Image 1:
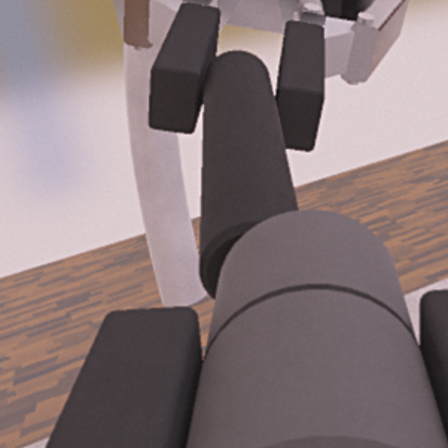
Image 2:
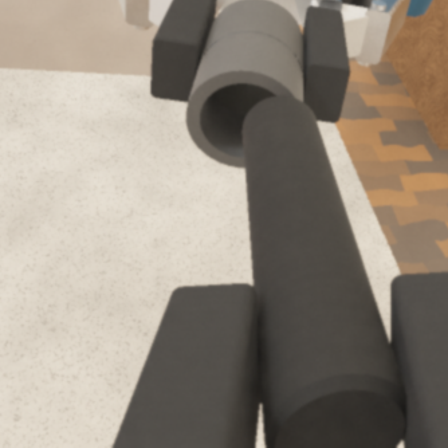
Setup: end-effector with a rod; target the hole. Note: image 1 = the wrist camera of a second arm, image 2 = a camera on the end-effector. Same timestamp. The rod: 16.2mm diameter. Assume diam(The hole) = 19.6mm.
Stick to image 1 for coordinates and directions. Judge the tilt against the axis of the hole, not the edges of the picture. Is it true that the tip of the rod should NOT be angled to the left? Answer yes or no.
no

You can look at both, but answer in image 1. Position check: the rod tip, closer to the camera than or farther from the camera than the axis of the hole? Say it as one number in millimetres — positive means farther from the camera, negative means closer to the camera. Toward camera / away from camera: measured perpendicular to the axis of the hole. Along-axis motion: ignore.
-1.2

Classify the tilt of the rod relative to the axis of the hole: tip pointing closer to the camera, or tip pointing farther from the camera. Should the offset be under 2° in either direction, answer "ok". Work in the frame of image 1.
farther

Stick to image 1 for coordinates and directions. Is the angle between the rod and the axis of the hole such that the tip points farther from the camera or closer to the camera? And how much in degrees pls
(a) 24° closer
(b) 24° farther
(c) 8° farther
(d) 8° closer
c

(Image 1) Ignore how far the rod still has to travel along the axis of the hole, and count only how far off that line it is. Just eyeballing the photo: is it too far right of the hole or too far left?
It's too far left.

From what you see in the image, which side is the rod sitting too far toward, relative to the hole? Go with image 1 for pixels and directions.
The left

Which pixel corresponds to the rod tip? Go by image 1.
[255, 272]

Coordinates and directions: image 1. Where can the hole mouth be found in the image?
[309, 292]

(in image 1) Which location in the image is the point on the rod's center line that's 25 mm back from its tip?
[247, 185]

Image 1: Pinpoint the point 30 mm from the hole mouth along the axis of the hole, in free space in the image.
[304, 205]

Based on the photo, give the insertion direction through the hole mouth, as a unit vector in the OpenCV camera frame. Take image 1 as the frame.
[0.07, 0.31, -0.95]

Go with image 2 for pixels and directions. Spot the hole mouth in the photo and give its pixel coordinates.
[244, 122]

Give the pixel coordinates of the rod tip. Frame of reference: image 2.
[280, 128]

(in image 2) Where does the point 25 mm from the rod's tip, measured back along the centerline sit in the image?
[291, 188]

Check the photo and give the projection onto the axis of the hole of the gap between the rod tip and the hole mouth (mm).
3.3

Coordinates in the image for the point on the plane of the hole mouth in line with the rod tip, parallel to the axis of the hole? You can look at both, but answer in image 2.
[280, 120]

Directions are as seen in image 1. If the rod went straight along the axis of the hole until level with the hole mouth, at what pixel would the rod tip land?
[254, 284]

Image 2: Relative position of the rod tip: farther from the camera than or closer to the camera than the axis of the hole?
closer
